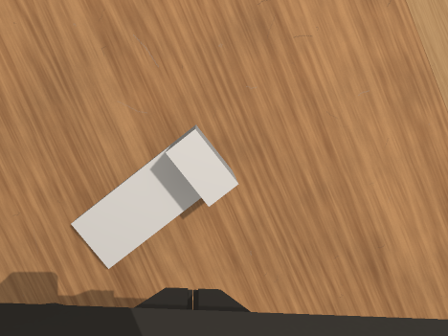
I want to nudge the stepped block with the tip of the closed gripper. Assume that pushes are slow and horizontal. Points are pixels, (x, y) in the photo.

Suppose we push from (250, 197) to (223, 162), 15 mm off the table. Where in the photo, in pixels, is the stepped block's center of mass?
(170, 184)

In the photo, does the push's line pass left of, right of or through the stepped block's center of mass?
Right of it

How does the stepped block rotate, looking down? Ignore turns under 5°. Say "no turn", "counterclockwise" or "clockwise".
counterclockwise
